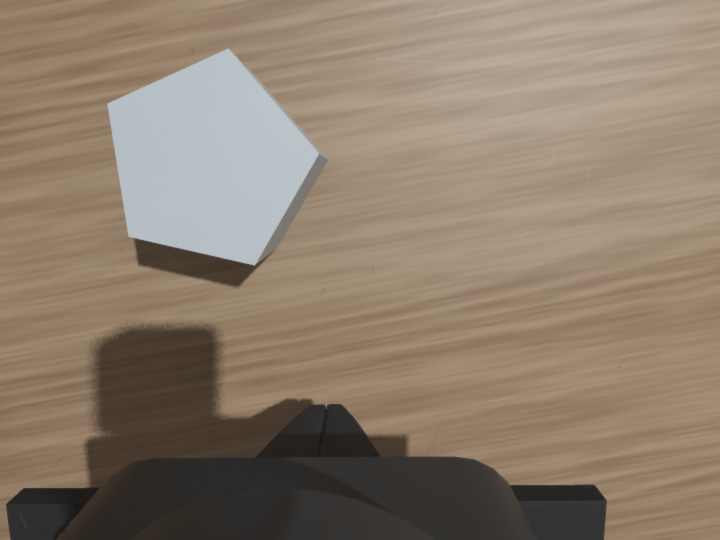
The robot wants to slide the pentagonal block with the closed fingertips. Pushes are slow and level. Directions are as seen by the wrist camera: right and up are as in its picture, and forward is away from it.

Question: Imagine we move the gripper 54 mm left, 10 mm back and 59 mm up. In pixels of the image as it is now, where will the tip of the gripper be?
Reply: (118, 199)

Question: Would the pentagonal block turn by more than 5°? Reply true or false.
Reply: true

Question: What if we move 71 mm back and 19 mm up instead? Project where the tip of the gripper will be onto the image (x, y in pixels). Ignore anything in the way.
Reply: (296, 413)

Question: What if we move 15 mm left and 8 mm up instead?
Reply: (272, 386)
